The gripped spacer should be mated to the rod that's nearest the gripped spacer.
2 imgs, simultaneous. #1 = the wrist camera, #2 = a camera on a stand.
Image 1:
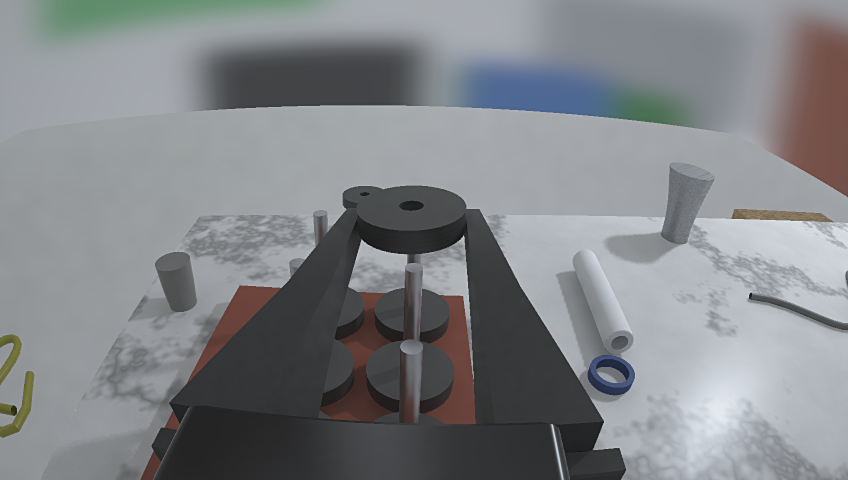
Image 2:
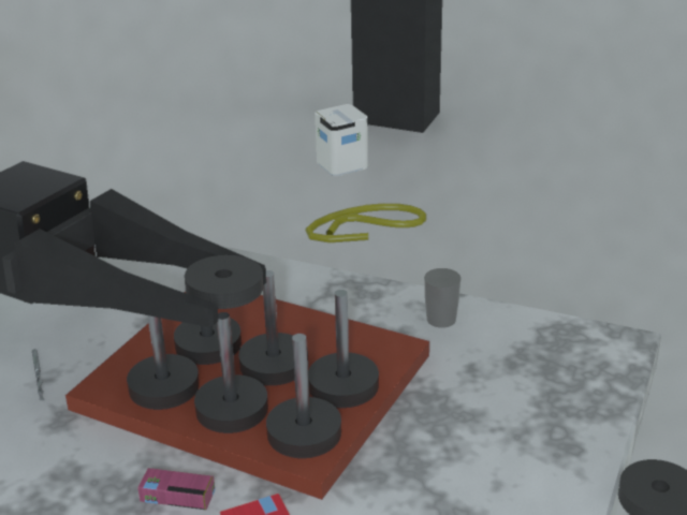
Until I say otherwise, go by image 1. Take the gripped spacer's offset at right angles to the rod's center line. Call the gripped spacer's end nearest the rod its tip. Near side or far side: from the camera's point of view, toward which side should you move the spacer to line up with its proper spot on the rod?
Near side

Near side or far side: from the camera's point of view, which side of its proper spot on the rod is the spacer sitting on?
Far side

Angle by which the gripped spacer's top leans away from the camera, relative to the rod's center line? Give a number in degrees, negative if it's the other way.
0

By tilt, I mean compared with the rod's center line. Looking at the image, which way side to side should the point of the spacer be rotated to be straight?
Left

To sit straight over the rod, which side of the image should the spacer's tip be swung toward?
Left
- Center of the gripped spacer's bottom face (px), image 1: (411, 227)
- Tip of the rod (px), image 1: (414, 267)
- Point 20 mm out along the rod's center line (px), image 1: (415, 221)
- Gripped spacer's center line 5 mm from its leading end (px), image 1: (411, 215)
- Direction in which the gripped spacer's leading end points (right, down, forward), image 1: [0.01, 0.88, 0.47]
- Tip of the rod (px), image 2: (222, 315)
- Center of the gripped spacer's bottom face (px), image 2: (224, 289)
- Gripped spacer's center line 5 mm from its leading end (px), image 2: (224, 280)
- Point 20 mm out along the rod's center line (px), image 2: (219, 283)
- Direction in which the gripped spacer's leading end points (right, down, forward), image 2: [0.00, 0.88, 0.48]
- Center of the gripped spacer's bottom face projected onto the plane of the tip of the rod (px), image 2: (226, 315)
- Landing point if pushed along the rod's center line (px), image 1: (410, 265)

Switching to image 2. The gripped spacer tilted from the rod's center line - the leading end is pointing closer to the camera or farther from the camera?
Closer

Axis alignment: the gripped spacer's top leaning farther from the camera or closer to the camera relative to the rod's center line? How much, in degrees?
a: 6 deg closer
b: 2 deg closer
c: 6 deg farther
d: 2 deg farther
d
